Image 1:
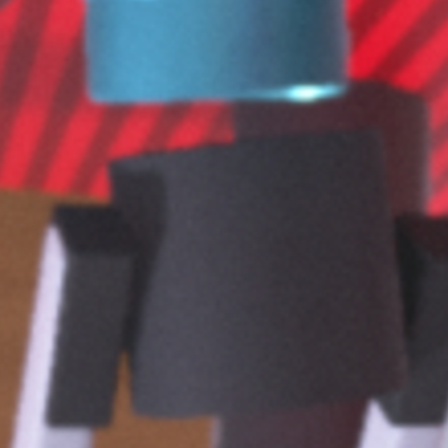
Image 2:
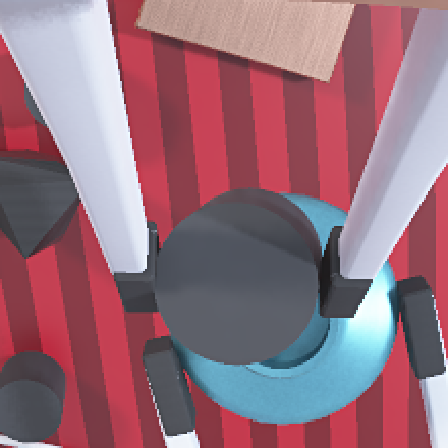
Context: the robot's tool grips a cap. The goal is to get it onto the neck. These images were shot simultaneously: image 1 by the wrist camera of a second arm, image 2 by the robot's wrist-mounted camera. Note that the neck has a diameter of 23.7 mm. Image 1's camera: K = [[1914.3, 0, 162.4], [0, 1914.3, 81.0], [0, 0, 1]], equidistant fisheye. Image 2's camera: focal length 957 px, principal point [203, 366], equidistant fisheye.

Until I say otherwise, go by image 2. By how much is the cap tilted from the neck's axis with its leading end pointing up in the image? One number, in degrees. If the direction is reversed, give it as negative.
6
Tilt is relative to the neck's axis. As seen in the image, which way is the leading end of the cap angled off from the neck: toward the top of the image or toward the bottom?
top
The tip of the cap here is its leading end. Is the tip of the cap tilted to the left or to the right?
The tip is tilted to the right.
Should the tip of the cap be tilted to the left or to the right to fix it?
The tip should be tilted to the left.
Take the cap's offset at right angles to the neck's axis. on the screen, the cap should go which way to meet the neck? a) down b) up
a
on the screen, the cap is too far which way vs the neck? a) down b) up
b
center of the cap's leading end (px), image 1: [243, 144]
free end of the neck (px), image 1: [218, 95]
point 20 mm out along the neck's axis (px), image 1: [226, 314]
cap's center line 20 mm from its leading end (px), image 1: [265, 348]
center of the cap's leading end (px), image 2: [250, 259]
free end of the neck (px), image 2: [280, 319]
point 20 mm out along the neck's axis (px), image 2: [277, 334]
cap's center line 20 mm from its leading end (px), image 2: [238, 279]
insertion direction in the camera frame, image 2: [0.11, -0.17, 0.98]
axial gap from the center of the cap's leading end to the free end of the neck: 5 mm
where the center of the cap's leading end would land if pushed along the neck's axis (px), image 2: [252, 257]
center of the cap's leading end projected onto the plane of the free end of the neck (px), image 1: [241, 91]
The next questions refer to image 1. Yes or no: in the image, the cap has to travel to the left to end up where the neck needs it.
Yes
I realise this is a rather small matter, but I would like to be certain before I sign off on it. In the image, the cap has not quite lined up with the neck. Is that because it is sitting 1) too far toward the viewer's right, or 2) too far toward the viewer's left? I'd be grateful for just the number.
1
